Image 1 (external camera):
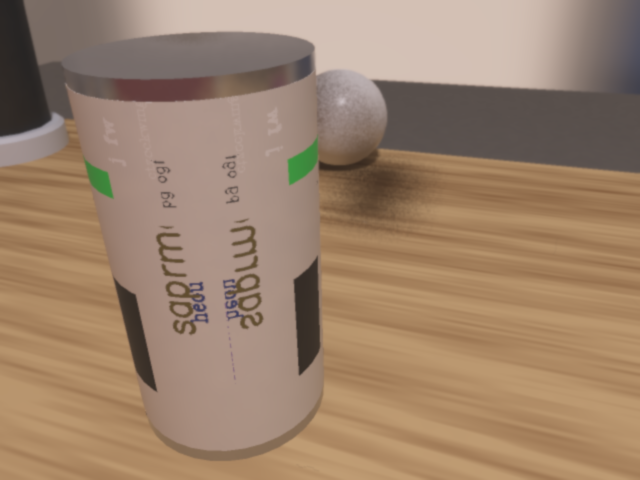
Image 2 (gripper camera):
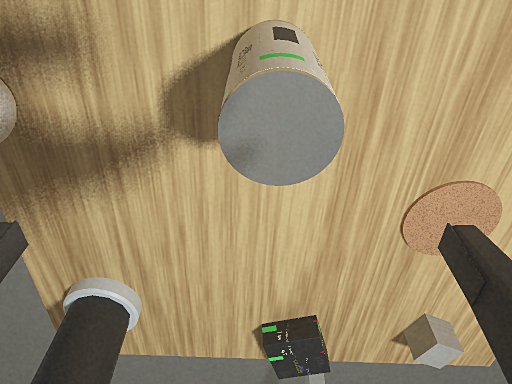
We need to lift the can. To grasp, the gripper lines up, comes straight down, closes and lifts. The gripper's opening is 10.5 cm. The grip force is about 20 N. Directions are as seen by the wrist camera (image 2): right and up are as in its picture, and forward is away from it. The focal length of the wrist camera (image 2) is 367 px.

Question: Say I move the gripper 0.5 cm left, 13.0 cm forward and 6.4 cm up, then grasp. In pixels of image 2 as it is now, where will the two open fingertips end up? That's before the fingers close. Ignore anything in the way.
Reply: [150, 103] and [324, 104]

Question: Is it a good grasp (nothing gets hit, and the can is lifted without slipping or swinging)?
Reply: No.
